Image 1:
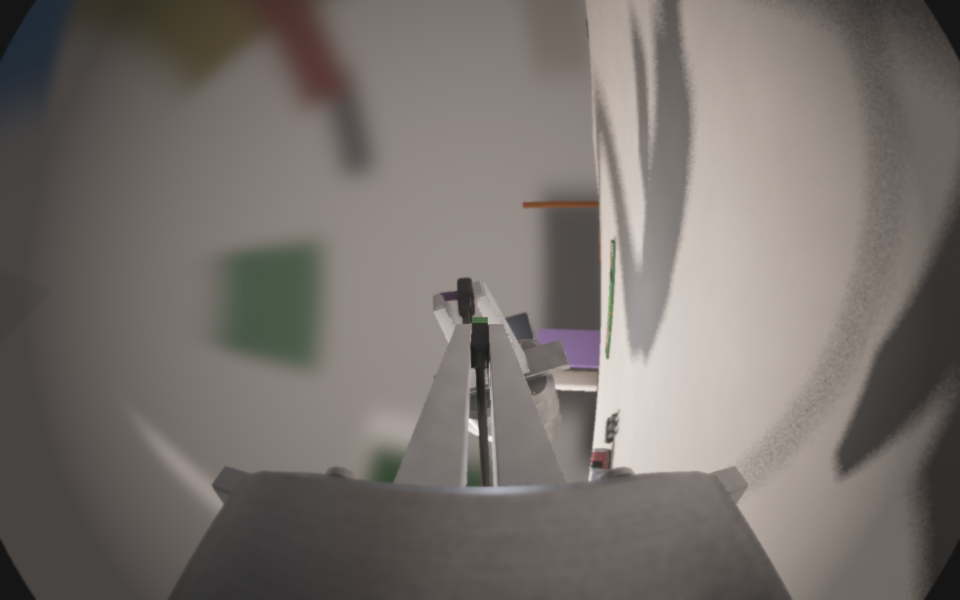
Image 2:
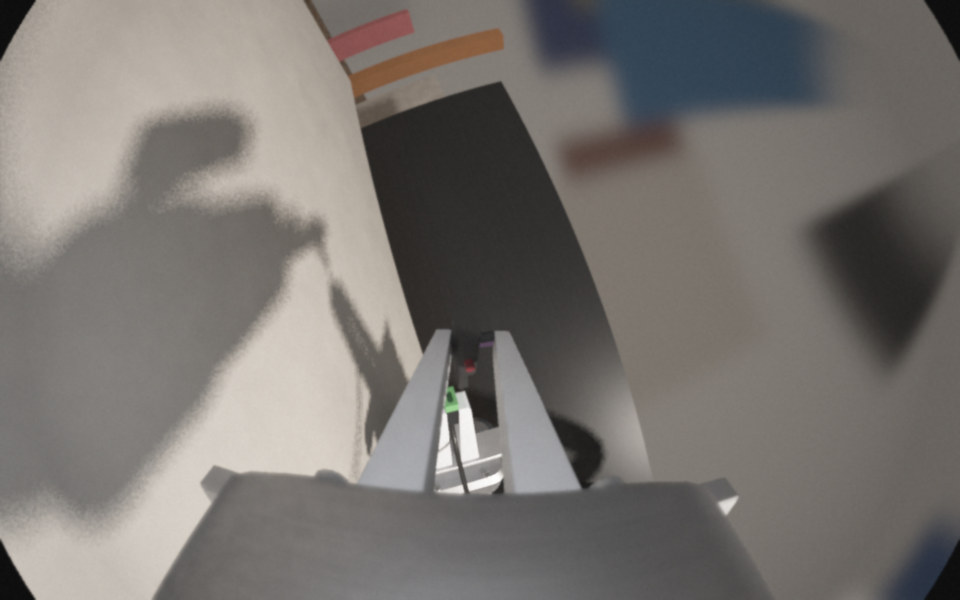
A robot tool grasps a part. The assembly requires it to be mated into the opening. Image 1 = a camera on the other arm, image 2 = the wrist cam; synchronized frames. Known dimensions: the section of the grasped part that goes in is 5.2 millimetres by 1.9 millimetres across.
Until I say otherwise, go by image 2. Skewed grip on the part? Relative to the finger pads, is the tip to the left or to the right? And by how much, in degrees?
4 degrees left
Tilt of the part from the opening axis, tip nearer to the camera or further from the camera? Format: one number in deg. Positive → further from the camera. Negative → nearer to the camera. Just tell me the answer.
-3
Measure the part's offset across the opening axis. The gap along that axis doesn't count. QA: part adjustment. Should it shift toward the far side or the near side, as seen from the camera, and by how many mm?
Near side, 1.0 mm
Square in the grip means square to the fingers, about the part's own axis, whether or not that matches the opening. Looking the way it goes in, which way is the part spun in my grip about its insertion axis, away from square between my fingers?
Counterclockwise
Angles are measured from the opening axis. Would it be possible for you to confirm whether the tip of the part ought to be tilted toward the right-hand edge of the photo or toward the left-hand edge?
It ought to be tilted toward the right-hand edge.
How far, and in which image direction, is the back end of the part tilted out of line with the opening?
3° to the right
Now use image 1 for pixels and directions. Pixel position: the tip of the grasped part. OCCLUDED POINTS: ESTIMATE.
(467, 321)
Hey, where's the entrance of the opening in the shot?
(479, 327)
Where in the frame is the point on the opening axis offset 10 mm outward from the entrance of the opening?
(479, 318)
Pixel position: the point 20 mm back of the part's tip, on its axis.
(466, 302)
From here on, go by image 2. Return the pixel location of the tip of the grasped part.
(460, 386)
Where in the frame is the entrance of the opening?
(449, 396)
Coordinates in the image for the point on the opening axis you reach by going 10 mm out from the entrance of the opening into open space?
(448, 386)
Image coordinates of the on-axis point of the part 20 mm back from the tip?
(463, 358)
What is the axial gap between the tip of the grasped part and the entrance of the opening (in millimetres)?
7.4
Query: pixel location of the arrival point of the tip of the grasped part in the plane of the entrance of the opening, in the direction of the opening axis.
(460, 394)
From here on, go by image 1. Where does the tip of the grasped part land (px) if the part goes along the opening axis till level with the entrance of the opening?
(466, 328)
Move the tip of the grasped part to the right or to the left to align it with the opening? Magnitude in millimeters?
5.1 mm right
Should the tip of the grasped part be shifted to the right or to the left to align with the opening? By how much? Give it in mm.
5.1 mm right
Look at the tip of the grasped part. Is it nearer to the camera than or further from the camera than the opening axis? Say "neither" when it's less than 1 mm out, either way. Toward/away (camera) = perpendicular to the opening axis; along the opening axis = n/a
neither
